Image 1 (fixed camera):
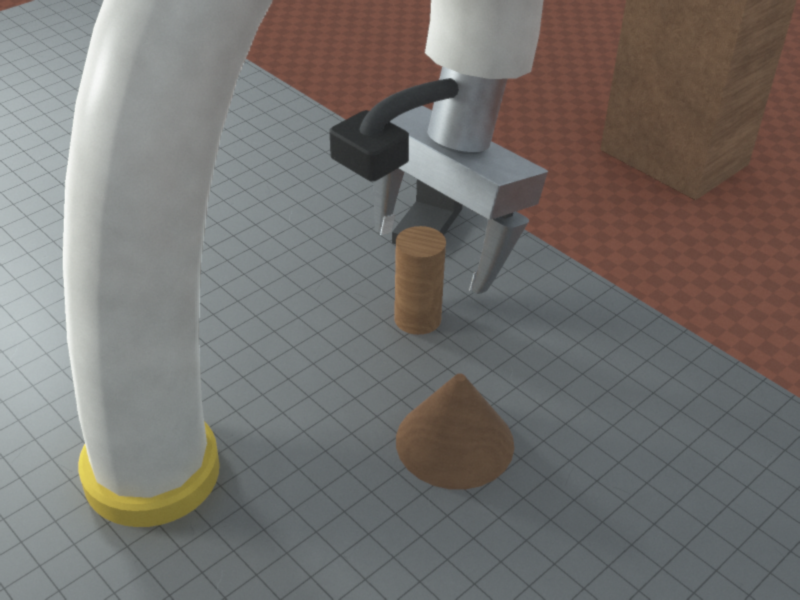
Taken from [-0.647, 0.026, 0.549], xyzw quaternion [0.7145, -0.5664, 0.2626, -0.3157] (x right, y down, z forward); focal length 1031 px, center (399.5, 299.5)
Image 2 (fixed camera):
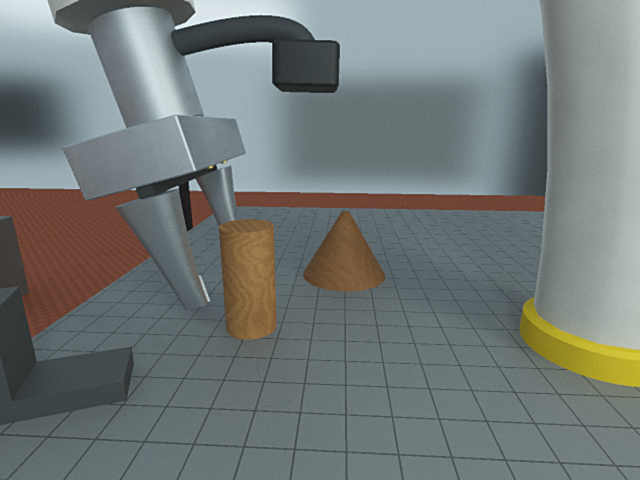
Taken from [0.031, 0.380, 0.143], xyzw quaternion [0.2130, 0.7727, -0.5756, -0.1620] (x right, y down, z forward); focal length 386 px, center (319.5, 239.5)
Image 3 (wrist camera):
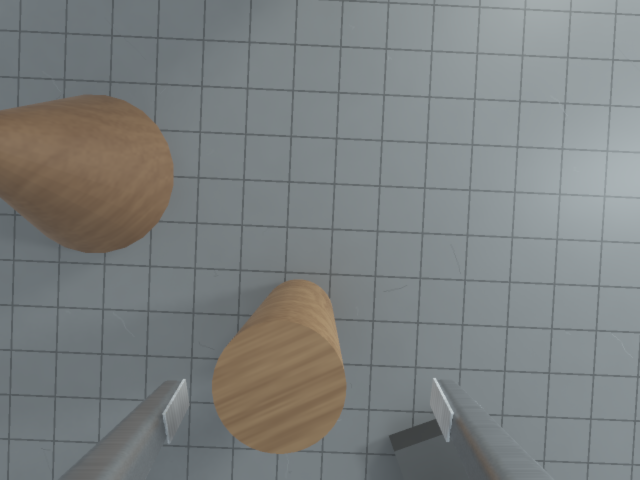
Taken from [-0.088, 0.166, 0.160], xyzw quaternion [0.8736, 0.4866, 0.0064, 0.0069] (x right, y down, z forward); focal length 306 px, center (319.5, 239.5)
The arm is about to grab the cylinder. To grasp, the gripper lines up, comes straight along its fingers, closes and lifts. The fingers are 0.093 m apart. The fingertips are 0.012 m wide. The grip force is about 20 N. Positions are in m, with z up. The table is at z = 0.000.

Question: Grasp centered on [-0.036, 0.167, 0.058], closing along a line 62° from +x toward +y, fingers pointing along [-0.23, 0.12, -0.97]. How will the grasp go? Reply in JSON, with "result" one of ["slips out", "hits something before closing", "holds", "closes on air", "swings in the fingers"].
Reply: {"result": "hits something before closing"}
